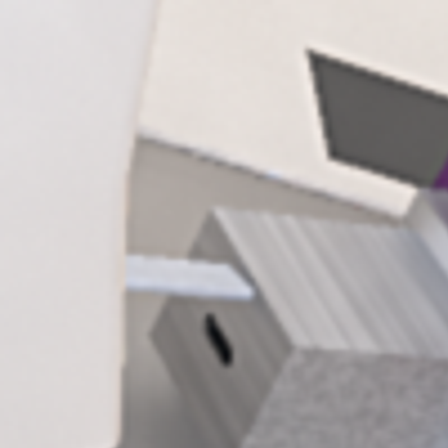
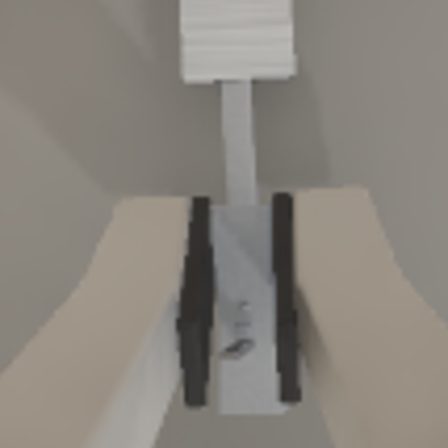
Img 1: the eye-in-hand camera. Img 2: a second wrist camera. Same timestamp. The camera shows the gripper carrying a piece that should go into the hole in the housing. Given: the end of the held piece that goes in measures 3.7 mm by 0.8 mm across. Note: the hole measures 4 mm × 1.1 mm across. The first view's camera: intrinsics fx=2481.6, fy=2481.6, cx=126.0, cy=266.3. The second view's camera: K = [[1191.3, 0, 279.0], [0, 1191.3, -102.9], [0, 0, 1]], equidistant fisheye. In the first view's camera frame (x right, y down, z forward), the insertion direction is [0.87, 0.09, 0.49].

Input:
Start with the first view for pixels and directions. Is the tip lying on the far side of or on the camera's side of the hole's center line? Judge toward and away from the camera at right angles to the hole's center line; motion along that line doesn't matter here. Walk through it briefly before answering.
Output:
The first view: tip at [238, 283], hole at [218, 340]
The second view: tip at [235, 81], hole at [241, 81]
Let g be the gap along the axis, d the offset away from the first view's camera, and s the offset downward in the first view
s ≈ -3.6 mm
In the first view it looks -1.0 mm out along the axis: 0.85 g + 0.53 d + 0.01 s = -1.0
In the second view it looks -0.7 mm across the axis (right is positive): -0.77 d + 0.63 s = -0.7
Solving: g = 0.1 mm, d = -2.0 mm
Answer: Camera's side

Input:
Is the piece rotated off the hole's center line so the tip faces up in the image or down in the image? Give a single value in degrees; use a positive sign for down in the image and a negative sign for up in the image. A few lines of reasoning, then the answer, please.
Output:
Tip at [238, 283]
10 mm back along its center line: [93, 268]
If it were straight, that would be at [93, 268]
The difference has a component of 0.0 px down in the image
At about 17.23 px/mm, that's 0.0 / 17.23 = 0.0 mm
Its rear end leans asin(0.0 / 10) = 0° that way
Answer: 0

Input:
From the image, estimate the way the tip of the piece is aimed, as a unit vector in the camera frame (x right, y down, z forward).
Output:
[0.87, 0.09, 0.49]

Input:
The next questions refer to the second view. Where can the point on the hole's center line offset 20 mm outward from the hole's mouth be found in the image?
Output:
[250, 243]

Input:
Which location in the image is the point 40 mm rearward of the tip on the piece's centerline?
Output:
[254, 410]

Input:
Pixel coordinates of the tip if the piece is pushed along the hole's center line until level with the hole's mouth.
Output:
[235, 79]

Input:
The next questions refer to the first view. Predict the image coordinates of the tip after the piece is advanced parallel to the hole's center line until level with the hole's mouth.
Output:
[241, 283]

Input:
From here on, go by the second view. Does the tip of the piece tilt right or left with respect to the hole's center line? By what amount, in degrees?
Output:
0 degrees
